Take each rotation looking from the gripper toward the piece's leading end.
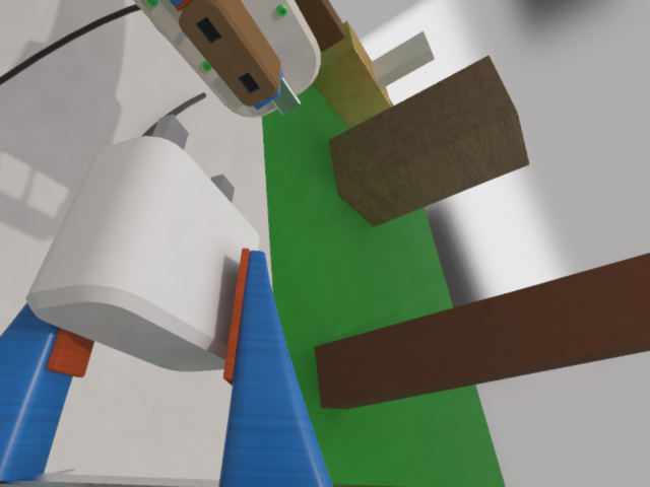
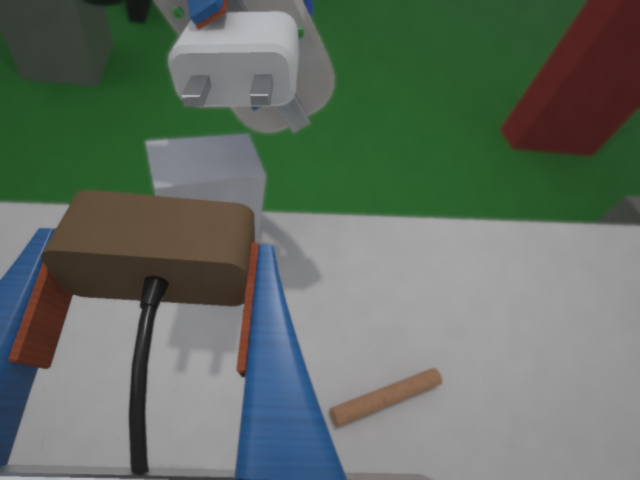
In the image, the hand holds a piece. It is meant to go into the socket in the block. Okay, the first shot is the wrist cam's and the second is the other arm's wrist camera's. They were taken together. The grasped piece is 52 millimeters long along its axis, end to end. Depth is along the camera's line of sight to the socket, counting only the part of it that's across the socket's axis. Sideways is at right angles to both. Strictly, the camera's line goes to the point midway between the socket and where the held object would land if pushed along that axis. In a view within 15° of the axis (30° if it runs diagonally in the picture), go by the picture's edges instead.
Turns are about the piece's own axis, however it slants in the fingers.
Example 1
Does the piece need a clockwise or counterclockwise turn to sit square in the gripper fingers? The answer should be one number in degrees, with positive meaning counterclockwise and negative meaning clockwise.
-26
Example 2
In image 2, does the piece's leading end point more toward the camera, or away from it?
Toward
